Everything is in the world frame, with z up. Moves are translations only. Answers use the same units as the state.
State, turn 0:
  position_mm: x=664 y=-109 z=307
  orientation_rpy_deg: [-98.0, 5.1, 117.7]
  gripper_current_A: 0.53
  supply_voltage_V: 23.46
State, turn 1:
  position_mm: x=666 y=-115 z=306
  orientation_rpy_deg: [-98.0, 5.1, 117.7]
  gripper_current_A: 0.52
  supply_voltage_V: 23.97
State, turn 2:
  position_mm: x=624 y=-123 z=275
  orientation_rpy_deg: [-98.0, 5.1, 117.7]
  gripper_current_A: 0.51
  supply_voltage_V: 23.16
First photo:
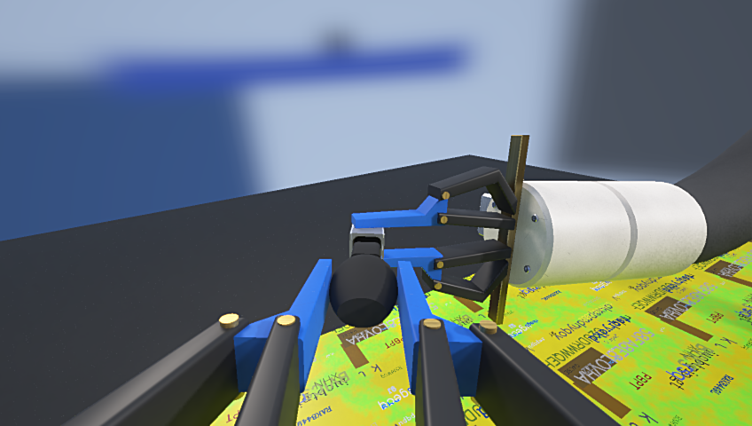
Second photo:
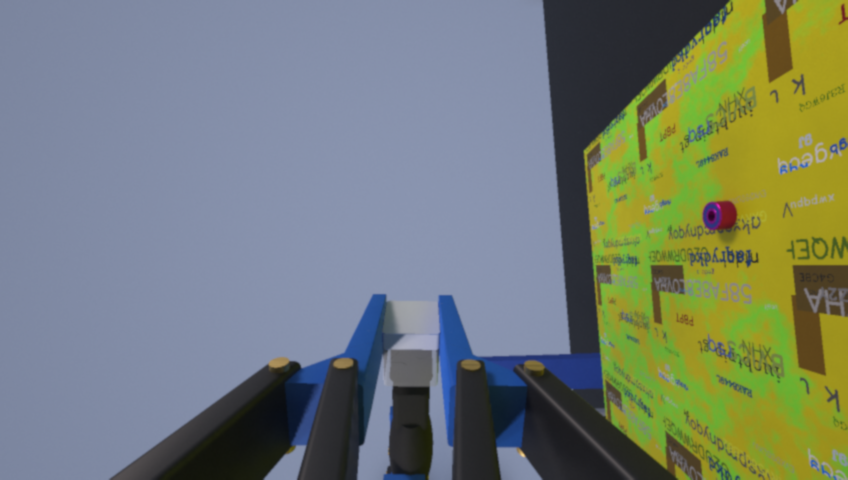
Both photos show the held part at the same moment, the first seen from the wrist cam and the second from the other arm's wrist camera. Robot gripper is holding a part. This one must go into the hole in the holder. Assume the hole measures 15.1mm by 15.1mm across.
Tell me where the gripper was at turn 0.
x=664 y=-109 z=307

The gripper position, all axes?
x=624 y=-123 z=275

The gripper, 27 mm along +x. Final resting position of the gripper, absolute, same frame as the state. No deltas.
x=651 y=-123 z=275

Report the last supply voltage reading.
23.16 V
